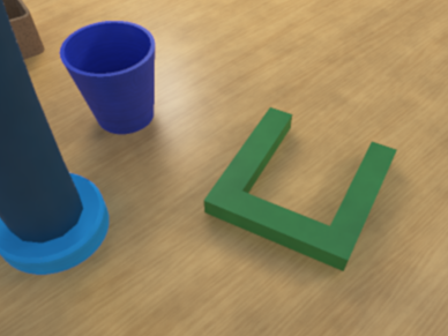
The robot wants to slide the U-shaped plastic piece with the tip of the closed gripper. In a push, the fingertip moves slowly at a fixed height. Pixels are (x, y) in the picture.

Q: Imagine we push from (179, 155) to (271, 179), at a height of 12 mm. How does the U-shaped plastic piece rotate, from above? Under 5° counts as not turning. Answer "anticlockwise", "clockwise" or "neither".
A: neither
